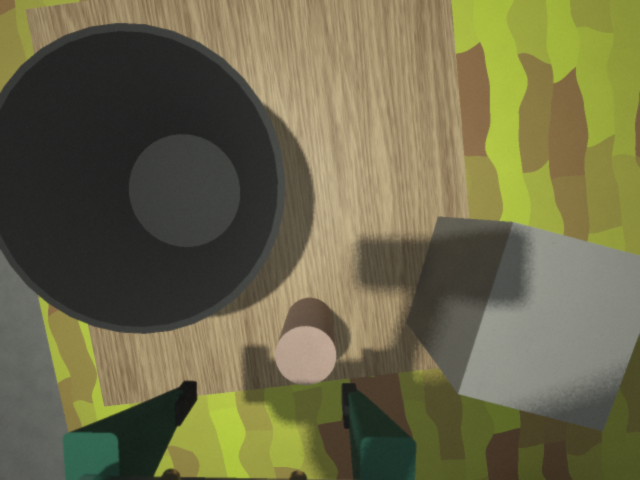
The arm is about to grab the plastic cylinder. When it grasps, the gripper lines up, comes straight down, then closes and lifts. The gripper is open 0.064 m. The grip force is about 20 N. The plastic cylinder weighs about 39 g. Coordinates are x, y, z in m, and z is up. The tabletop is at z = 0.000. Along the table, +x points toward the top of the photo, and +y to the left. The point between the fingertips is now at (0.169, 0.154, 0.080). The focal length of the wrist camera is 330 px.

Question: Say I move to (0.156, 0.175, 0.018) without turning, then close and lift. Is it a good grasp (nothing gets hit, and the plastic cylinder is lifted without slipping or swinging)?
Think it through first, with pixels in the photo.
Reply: Open fingertips: (202, 356) and (302, 357)
Their height above the table: 0.018 m
Way in: a finger hits the plastic cylinder at (299, 381).
Answer: No
